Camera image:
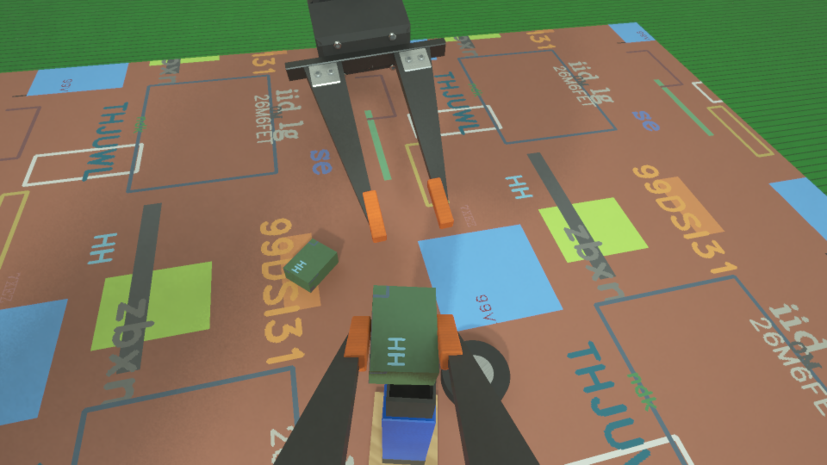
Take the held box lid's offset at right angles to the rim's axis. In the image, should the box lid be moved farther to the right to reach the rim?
Yes
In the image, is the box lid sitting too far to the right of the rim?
No
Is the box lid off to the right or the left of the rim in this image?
The left
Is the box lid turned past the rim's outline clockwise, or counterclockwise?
counterclockwise
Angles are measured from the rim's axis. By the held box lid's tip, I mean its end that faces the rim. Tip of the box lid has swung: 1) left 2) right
1
